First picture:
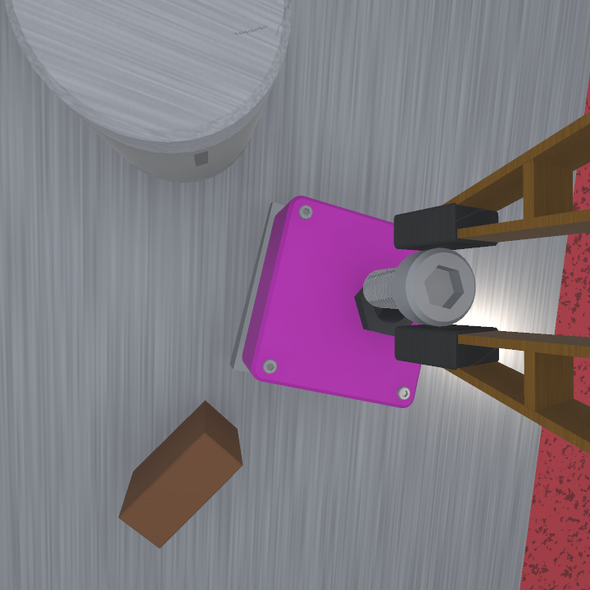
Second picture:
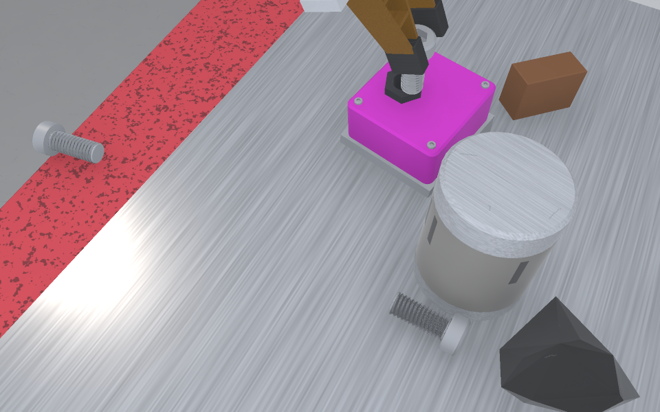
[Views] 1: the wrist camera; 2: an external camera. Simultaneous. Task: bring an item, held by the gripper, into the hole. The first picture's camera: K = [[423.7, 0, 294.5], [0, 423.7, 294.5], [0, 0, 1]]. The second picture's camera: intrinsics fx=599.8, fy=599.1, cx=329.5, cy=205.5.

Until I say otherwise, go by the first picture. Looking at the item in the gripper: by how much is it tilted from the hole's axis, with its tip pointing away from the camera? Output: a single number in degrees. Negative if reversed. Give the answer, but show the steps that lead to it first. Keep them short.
Tip at (379, 288)
30 mm back along its center line: (431, 287)
If it were straight, that would be at (431, 287)
The difference has a component of 0.0 px closer to the camera
At about 3.65 px/mm, that's 0.0 / 3.65 = 0.0 mm
Its rear end leans asin(0.0 / 30) = 0° that way
Final answer: 0
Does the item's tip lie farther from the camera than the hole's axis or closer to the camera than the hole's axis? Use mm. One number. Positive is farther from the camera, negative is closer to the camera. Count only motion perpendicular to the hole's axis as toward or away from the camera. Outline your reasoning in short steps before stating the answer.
The first picture: tip at (379, 288), hole at (391, 304)
The second picture: tip at (411, 86), hole at (404, 81)
Let g be the gap along the axis, d the offset away from the first picture's camera, and s the offset downward in the first picture
s ≈ -5.1 mm
In the first picture it looks -3.9 mm out along the axis: 0.44 g + 0.9 d + 0.04 s = -3.9
In the second picture it looks -2.3 mm out along the axis: 0.67 g + 0.26 d + 0.7 s = -2.3
Solving: g = 4.3 mm, d = -6.2 mm
Final answer: -6.2
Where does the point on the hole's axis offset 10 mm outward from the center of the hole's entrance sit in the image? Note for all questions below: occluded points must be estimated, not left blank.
(406, 305)
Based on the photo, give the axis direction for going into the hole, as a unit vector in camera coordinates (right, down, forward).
[-0.23, 0.00, 0.97]
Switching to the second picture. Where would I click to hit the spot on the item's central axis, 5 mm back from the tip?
(412, 80)
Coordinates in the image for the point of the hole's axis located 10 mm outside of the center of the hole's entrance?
(405, 68)
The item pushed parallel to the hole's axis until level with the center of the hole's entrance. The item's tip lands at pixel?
(411, 91)
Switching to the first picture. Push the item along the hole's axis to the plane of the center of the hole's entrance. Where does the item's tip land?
(373, 288)
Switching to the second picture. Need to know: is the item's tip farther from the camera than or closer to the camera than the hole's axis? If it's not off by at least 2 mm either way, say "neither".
Closer
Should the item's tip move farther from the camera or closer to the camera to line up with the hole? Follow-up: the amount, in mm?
6.9 mm farther
